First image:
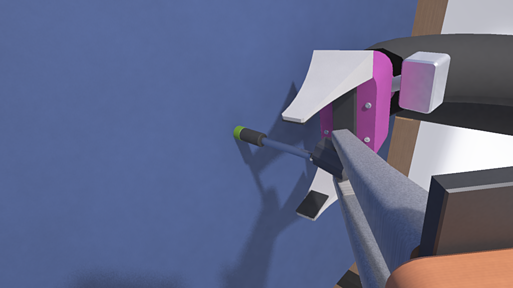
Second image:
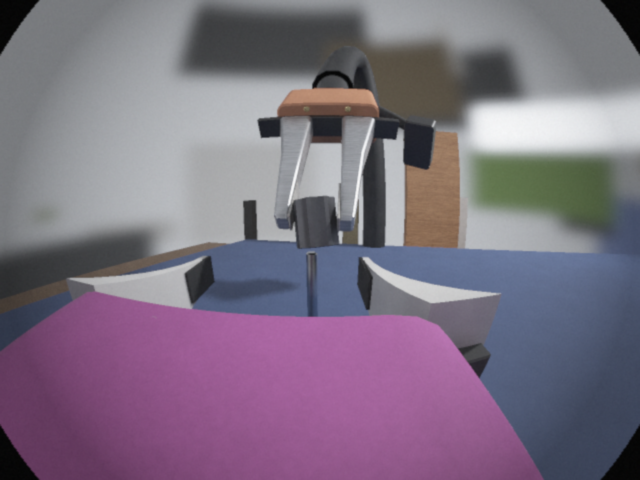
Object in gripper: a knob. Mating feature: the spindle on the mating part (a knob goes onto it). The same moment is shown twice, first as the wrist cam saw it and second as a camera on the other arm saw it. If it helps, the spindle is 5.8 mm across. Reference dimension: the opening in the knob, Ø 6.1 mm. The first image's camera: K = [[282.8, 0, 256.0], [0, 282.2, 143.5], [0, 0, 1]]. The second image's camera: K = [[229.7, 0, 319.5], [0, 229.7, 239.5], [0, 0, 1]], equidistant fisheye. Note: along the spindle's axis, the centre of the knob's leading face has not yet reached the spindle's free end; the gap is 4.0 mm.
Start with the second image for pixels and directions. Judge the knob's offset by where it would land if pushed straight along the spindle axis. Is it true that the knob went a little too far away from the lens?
No
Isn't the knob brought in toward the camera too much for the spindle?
Yes
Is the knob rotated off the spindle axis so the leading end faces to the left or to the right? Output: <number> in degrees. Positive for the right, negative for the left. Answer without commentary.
5.4
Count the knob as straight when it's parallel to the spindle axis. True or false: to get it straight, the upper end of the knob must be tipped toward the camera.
True
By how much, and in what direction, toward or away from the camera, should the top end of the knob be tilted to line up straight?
7.4° toward the camera
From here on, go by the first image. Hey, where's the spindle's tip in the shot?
[313, 156]
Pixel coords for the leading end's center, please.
[321, 150]
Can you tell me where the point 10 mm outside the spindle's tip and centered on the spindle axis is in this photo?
[326, 161]
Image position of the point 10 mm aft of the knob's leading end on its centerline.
[334, 157]
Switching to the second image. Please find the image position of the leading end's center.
[318, 246]
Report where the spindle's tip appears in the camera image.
[311, 252]
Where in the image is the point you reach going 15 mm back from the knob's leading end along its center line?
[314, 216]
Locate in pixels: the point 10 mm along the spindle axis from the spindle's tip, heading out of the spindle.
[311, 233]
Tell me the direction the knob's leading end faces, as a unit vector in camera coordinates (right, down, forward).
[0.10, 0.99, 0.03]
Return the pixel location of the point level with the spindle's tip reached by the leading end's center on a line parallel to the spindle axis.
[318, 254]
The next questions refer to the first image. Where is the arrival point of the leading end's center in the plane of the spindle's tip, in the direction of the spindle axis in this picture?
[316, 149]
